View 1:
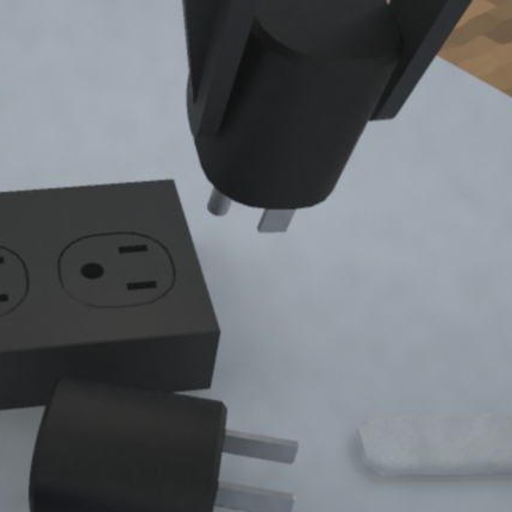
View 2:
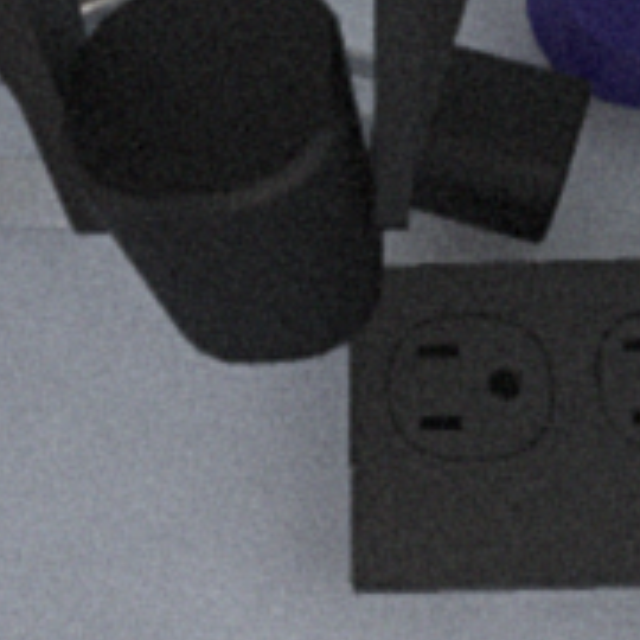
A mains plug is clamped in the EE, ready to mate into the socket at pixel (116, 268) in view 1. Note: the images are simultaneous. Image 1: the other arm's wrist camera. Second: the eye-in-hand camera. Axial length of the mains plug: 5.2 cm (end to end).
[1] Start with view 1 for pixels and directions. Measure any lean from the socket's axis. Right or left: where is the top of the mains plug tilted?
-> right

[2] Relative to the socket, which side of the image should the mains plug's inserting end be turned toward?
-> Right

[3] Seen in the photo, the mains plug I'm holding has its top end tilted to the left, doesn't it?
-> No

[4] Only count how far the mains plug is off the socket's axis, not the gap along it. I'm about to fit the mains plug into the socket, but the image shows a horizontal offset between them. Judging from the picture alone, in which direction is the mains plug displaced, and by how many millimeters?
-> Right, 27.3 mm.

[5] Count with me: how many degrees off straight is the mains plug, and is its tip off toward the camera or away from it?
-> 5 degrees, away from the camera.

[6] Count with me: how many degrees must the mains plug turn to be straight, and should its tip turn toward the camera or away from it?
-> 5 degrees, toward the camera.
